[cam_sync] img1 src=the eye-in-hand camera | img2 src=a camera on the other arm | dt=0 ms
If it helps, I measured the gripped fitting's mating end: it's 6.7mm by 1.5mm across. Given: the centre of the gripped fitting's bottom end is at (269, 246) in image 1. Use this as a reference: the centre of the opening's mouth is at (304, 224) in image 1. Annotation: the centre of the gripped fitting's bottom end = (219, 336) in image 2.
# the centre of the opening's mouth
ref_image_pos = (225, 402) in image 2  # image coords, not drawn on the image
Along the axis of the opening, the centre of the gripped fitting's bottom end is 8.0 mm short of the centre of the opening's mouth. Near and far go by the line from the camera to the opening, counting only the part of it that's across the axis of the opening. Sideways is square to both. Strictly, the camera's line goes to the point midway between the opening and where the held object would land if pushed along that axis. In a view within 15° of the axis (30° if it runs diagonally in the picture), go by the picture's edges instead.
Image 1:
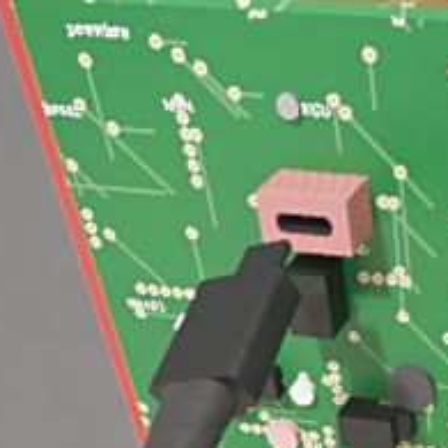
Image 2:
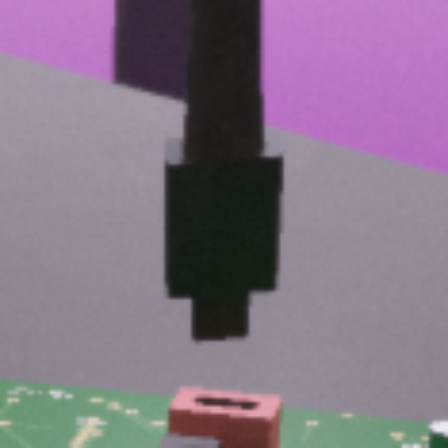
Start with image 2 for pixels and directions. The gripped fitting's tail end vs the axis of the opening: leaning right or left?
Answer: Left

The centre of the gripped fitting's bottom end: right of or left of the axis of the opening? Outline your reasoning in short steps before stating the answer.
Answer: Leading end at (219, 336), opening at (225, 402)
Gap along the axis ≈ 8.0 mm
Pushed straight in, it lands at (215, 401)
Its miss has a component of 10.4 px left
Scale that way ≈ 8.44 px/mm
Offset = 10.4 / 8.44 = 1.2 mm
Answer: Left

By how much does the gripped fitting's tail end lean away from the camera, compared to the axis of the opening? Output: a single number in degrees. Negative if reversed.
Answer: -18

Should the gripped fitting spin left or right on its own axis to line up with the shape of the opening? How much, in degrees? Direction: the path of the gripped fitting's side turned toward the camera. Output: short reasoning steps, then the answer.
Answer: Across its leading end, its midline runs from (191, 338) to (248, 334)
Matched to the opening, that would run from (191, 333) to (248, 339)
So it's rolled about 17° right
Answer: 17 degrees left

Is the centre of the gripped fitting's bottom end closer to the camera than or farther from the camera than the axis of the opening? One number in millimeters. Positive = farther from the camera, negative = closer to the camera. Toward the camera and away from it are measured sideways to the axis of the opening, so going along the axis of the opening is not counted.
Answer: 0.5
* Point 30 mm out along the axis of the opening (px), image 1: (200, 332)
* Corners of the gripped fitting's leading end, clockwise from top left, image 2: (190, 334), (248, 330), (249, 338), (191, 342)
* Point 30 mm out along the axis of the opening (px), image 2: (243, 146)
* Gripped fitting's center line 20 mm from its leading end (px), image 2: (222, 186)
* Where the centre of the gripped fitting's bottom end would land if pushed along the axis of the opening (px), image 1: (294, 222)
